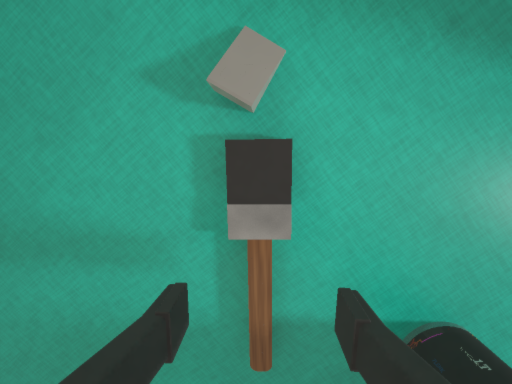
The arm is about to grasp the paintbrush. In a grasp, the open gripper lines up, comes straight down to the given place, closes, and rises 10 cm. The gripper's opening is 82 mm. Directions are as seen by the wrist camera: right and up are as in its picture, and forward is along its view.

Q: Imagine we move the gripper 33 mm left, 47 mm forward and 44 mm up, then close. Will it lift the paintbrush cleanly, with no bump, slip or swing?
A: No.

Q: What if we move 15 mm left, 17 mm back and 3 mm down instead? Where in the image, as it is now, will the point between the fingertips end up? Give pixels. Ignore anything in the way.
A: (230, 331)

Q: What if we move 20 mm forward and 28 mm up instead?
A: (260, 247)

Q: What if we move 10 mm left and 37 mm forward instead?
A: (246, 280)
